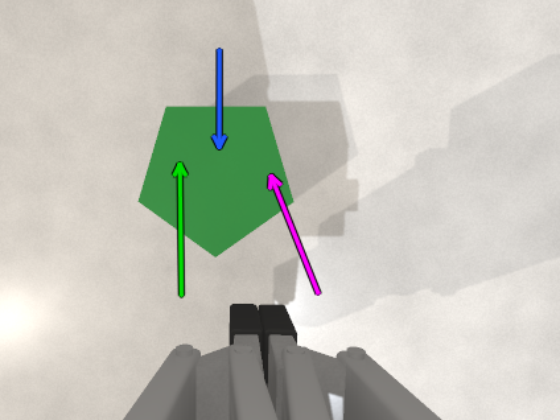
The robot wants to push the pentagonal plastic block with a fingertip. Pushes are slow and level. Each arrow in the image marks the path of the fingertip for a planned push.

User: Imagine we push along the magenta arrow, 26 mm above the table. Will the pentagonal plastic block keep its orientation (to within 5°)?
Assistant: No
